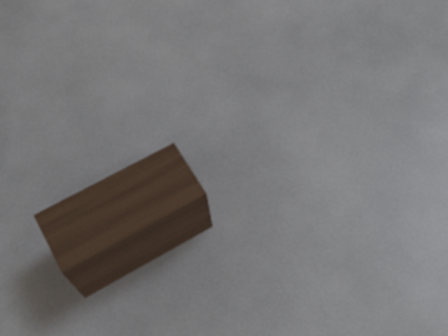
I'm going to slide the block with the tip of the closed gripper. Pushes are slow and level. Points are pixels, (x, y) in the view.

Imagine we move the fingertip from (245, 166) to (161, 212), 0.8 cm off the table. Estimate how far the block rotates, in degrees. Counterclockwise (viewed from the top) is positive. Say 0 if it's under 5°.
0
